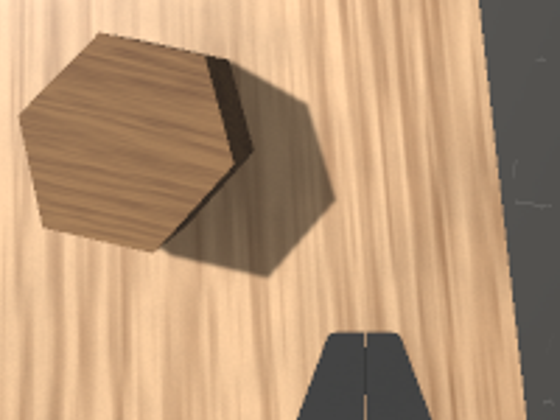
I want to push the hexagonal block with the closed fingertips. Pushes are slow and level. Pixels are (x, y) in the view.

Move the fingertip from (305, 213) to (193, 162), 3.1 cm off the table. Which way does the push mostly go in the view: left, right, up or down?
left

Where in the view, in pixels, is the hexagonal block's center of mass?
(145, 134)

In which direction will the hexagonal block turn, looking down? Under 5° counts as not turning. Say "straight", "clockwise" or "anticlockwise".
straight
